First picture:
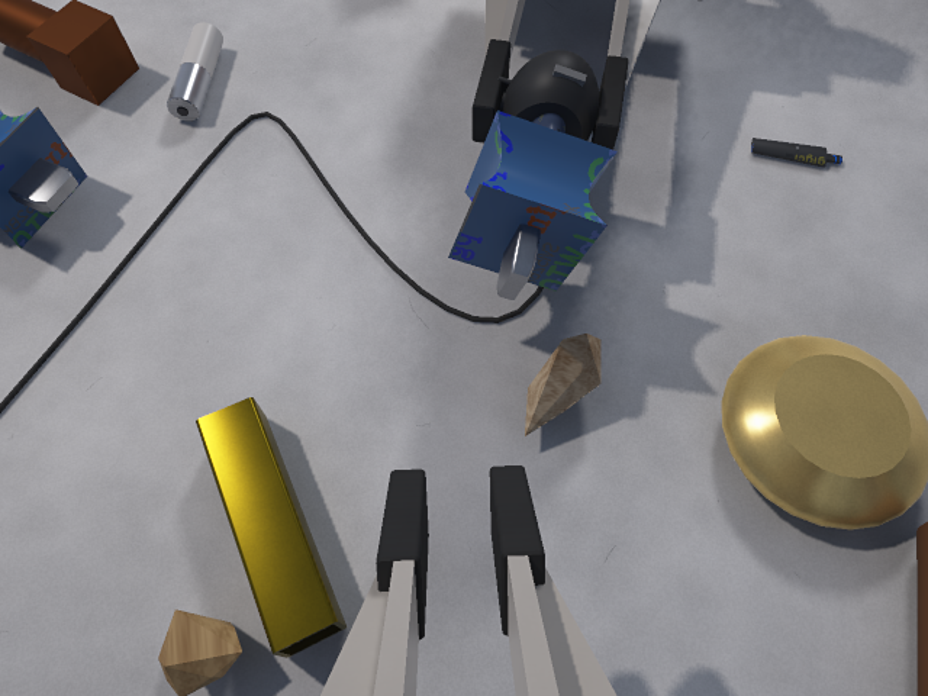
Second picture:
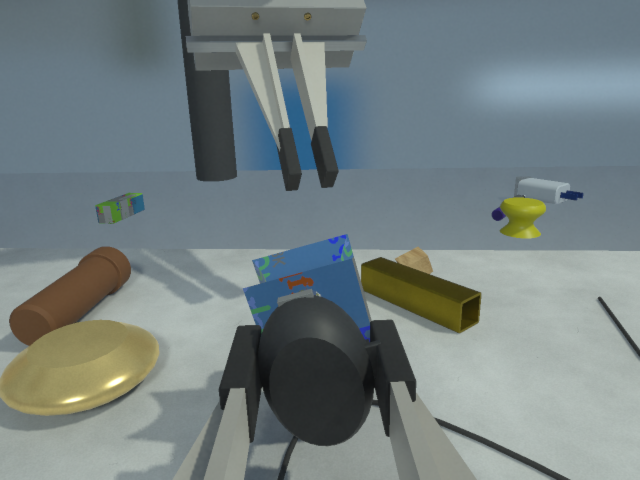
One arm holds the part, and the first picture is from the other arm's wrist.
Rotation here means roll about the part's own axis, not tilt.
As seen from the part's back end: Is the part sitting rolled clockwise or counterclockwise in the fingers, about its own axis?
Counterclockwise
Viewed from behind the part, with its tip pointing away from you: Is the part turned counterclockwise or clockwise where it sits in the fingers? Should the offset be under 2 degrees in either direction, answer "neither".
Counterclockwise
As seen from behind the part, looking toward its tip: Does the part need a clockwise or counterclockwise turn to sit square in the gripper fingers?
Clockwise
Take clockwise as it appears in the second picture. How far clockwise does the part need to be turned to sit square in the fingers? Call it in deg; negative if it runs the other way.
14
